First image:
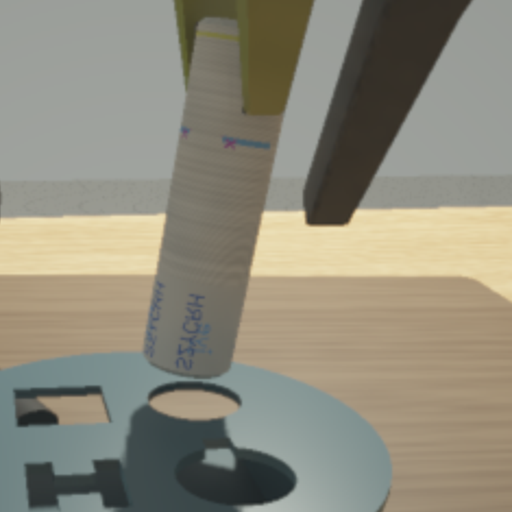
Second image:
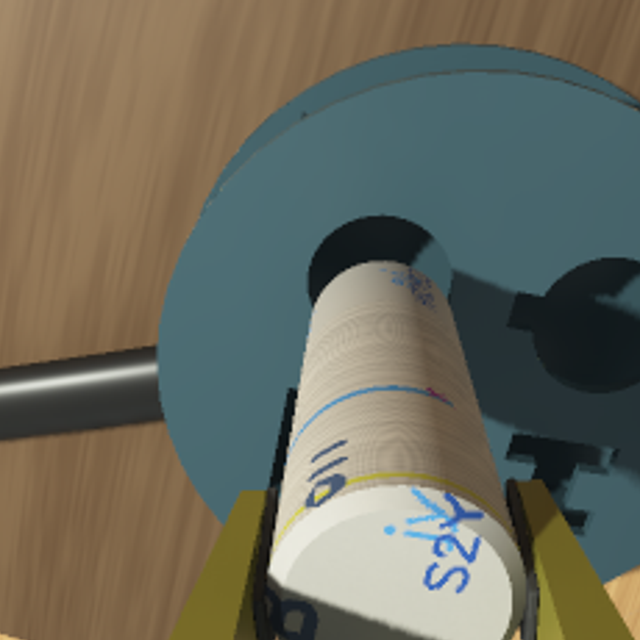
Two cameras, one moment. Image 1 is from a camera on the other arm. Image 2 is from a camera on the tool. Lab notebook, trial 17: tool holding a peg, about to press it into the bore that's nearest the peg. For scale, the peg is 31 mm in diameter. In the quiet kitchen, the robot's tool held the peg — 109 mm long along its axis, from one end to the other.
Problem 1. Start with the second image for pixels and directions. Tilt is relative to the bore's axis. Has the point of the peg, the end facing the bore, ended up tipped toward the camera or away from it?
Away from it

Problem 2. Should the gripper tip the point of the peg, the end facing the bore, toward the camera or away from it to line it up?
Toward the camera

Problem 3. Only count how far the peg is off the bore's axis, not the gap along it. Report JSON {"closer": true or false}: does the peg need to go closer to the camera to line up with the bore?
{"closer": true}
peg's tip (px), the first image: (185, 364)
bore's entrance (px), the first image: (194, 399)
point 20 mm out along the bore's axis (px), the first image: (197, 346)
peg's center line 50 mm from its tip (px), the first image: (212, 220)
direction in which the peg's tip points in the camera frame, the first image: [-0.17, 0.92, 0.36]
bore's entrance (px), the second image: (380, 283)
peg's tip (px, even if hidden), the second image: (381, 327)
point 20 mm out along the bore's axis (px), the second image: (381, 321)
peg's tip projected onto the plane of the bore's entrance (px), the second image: (381, 301)
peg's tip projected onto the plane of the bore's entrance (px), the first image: (183, 401)

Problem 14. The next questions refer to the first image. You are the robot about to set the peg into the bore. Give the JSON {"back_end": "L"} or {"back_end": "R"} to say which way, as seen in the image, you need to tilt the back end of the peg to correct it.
{"back_end": "L"}

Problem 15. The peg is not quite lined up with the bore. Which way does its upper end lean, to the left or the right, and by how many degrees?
To the right, 8°

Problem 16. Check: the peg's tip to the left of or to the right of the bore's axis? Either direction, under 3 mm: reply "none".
left

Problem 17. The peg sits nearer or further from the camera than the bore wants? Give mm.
Nearer, 2.1 mm.

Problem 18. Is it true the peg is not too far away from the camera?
Yes
